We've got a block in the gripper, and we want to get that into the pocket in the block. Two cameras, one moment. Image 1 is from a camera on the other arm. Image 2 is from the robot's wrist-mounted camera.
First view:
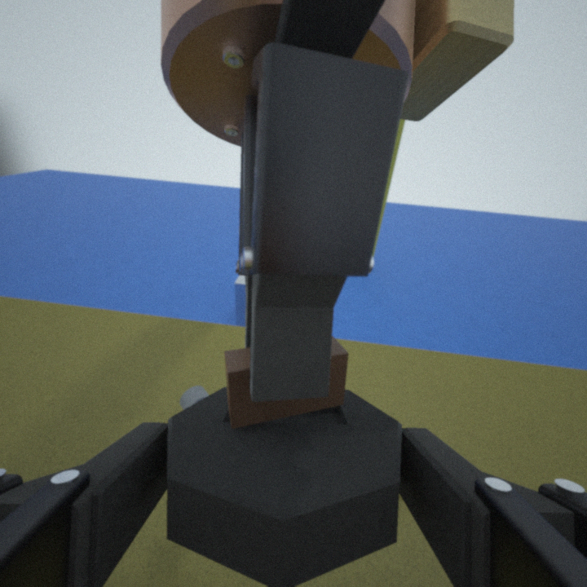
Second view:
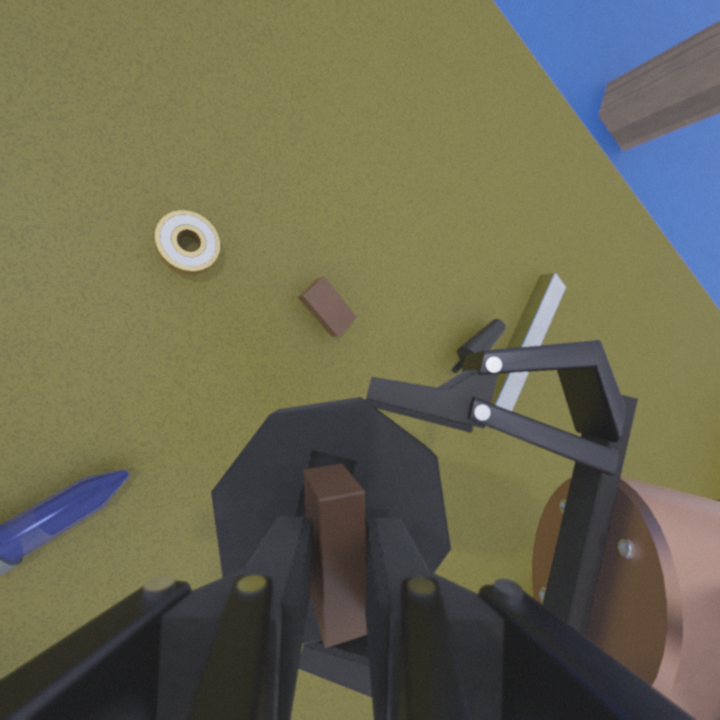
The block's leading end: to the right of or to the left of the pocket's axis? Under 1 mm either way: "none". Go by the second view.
Right
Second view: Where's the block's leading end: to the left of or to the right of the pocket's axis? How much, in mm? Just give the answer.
2.5 mm right
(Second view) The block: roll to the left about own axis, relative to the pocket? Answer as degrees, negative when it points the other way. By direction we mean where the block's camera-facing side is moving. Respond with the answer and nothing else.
17
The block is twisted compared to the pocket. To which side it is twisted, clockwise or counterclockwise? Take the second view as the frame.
Counterclockwise
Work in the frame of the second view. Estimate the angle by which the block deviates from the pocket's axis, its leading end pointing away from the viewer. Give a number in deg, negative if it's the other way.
-2
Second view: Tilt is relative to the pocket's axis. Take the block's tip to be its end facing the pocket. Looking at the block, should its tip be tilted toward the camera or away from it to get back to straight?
away
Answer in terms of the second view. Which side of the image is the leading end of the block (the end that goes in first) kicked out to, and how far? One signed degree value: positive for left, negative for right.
17°
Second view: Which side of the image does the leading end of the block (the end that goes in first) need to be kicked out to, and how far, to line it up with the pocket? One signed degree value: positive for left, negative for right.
-17°
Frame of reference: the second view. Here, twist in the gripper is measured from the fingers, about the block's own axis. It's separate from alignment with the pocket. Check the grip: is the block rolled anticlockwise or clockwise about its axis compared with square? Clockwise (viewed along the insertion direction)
Anticlockwise
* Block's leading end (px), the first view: x=285, y=404
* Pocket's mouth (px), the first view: x=285, y=412
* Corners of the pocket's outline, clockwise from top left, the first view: x=231, y=402, x=340, y=404, x=348, y=424, x=222, y=422
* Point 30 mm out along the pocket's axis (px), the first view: x=288, y=326
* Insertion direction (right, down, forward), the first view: [-0.03, 1.00, 0.05]
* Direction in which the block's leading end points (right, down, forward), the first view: [-0.02, 0.94, 0.34]
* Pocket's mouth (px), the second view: x=318, y=519
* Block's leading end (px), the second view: x=325, y=527
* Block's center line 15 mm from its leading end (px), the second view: x=338, y=556
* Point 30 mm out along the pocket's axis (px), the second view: x=307, y=576
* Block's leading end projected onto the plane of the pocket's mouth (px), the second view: x=326, y=521
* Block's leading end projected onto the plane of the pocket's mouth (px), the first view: x=285, y=416
